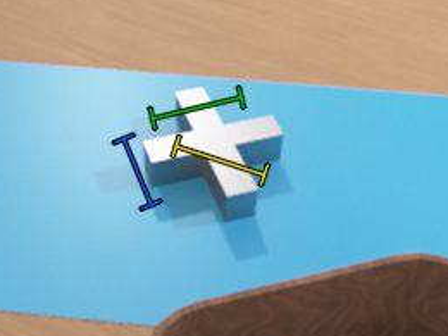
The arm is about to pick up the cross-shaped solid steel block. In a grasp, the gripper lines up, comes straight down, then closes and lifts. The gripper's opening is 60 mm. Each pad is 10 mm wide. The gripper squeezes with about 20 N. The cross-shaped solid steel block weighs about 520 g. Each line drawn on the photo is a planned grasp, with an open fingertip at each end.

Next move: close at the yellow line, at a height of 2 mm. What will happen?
It's held firmly, and lifts cleanly.
